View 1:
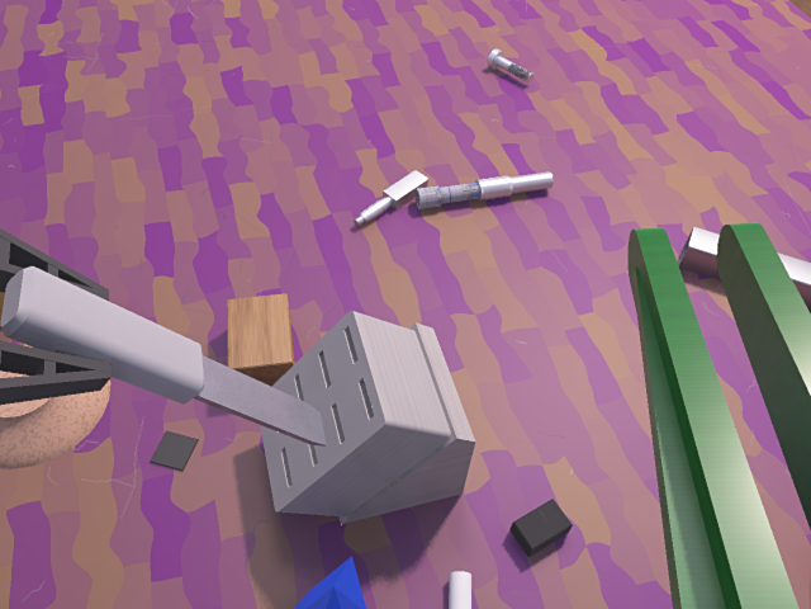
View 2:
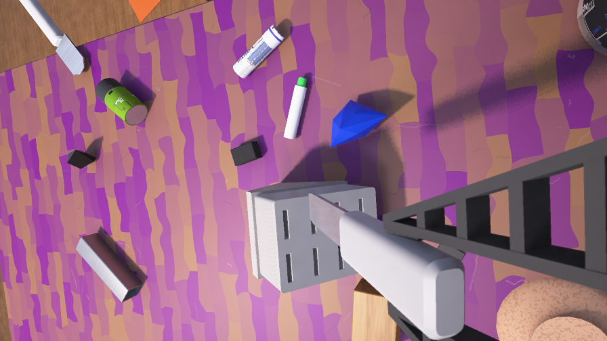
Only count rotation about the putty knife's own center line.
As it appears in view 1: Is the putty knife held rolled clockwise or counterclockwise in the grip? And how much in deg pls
0.3 deg clockwise

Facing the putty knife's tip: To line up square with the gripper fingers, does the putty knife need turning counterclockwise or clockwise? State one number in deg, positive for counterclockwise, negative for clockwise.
-0.3

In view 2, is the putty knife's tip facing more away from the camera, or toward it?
away
